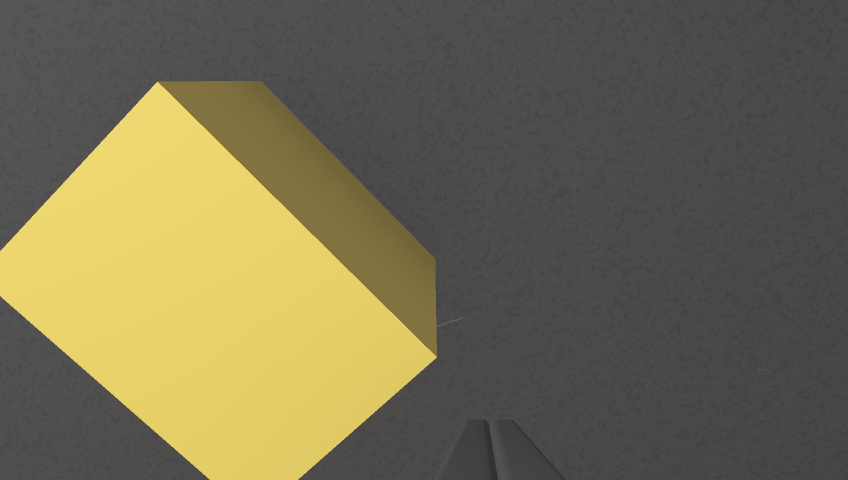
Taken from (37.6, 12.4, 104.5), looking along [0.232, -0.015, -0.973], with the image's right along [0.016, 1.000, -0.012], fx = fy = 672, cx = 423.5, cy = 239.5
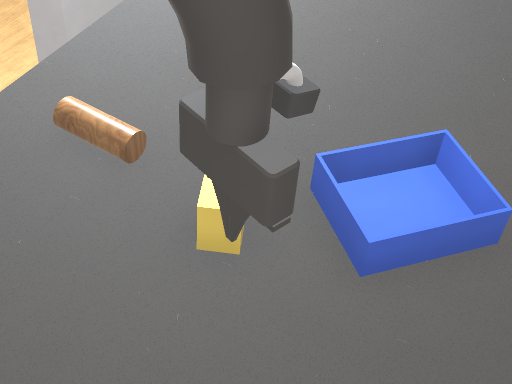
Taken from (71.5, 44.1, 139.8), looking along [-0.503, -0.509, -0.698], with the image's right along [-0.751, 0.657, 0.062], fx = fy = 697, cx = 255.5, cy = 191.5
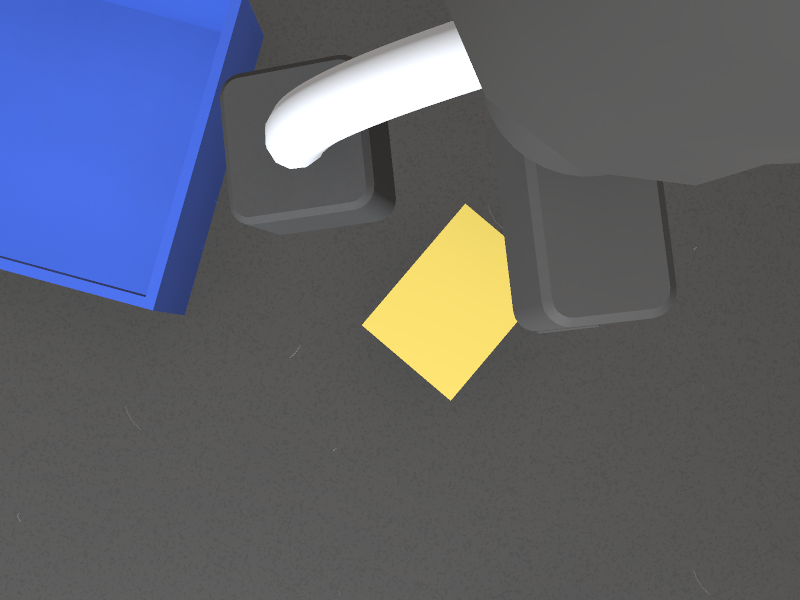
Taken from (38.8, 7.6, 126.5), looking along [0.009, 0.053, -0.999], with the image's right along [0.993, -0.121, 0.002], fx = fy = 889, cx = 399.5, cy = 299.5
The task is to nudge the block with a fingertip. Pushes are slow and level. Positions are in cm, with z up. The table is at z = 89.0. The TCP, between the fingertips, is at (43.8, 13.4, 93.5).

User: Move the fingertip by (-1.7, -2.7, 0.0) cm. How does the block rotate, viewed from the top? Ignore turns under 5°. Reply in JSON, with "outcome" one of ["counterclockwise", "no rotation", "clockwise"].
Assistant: {"outcome": "no rotation"}

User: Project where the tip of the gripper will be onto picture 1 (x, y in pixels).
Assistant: (334, 344)

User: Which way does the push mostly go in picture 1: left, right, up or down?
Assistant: left

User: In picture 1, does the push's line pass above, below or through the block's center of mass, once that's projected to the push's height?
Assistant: Through it

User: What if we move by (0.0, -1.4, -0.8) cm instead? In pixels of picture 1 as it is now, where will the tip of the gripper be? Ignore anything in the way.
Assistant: (413, 411)
